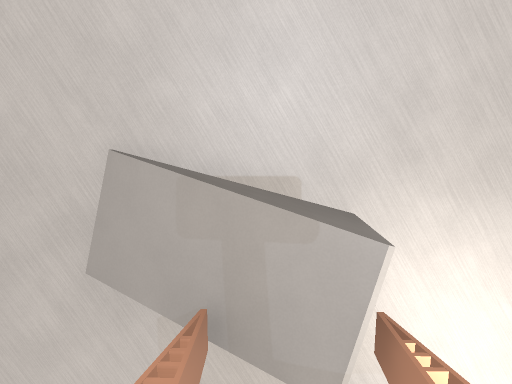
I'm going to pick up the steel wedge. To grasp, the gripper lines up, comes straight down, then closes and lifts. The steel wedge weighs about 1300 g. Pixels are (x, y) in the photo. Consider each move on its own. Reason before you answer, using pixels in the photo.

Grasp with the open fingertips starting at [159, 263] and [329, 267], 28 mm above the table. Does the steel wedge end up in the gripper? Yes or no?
Way in: a finger hits the steel wedge at [345, 310].
Answer: No

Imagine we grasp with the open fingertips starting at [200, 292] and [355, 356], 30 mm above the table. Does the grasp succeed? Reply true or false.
Way in: clear.
The fingers overlap it by 16 mm from their tips.
They meet a corner or a slope.
That's too steep for friction to hold.
Answer: false
